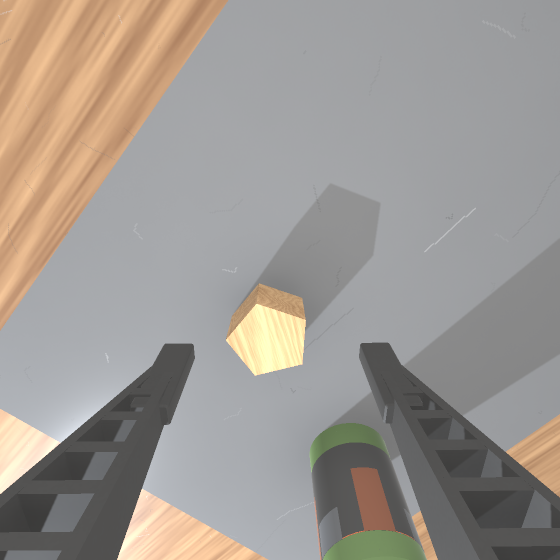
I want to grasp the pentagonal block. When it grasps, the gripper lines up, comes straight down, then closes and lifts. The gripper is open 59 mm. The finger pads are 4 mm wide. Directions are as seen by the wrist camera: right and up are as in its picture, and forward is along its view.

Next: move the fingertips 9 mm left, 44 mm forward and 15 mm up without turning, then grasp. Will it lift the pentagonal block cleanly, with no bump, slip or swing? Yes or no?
No

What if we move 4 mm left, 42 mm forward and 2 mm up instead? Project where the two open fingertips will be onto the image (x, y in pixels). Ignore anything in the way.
[207, 329] and [331, 329]

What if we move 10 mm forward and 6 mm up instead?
[201, 329] and [353, 329]

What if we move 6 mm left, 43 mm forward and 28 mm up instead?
[202, 273] and [326, 273]
